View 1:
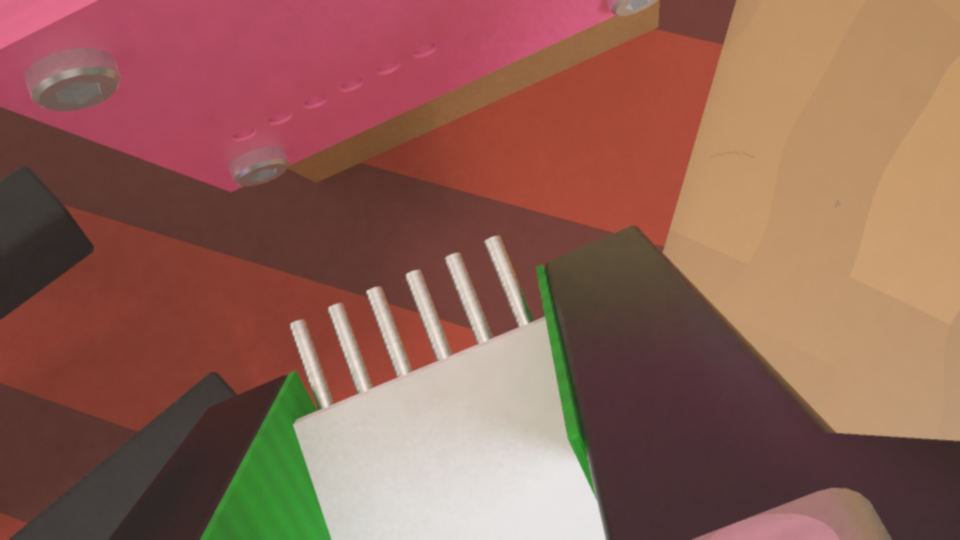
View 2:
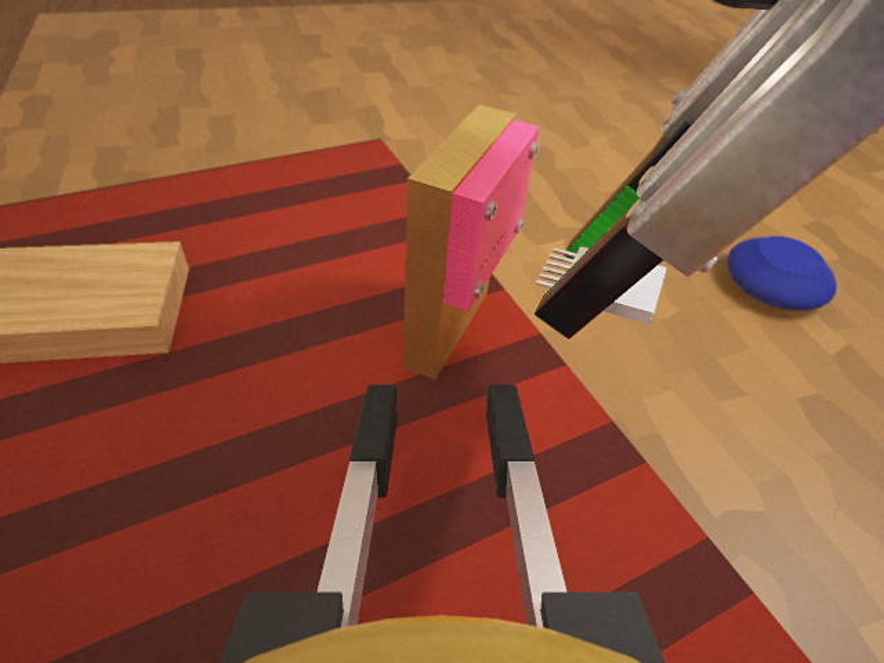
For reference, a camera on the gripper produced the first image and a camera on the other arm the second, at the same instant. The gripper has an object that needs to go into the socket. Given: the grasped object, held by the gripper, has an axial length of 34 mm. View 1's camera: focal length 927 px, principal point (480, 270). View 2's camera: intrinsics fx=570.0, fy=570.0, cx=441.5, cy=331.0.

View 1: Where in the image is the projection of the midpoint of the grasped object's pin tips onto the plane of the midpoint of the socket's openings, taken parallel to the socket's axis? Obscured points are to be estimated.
(317, 89)
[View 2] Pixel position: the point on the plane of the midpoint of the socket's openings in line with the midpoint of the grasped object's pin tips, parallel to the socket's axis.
(491, 247)
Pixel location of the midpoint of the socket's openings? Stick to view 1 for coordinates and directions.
(333, 93)
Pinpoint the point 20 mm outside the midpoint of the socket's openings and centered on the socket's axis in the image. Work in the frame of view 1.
(418, 307)
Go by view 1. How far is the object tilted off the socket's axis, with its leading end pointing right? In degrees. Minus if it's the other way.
1
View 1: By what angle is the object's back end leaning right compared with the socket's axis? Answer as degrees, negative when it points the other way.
-1
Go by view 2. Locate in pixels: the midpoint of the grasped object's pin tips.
(545, 265)
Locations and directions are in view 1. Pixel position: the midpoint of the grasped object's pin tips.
(393, 281)
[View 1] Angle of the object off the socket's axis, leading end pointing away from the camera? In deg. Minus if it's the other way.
4
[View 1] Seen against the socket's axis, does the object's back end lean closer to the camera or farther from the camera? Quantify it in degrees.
Closer, 4°
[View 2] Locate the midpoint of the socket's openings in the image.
(491, 252)
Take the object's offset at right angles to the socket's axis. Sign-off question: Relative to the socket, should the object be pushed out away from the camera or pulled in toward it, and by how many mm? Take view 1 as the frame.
Out away from the camera, 2.2 mm
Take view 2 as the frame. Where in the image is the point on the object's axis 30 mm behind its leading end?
(644, 291)
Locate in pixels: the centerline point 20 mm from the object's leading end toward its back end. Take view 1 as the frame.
(481, 519)
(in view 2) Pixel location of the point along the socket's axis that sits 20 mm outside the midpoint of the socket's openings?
(551, 272)
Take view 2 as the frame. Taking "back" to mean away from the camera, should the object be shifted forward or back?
back
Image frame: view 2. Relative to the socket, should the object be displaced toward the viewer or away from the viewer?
Away from the viewer
